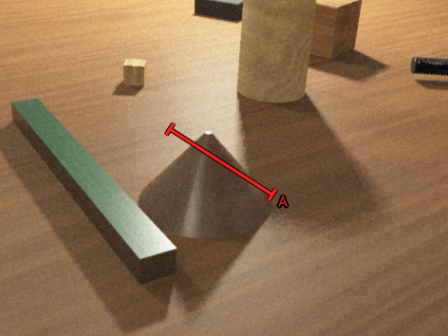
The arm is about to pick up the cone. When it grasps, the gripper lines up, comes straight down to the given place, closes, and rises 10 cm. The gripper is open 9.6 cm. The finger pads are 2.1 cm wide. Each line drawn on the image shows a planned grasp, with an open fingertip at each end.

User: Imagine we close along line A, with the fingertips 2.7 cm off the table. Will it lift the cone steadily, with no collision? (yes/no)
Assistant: no
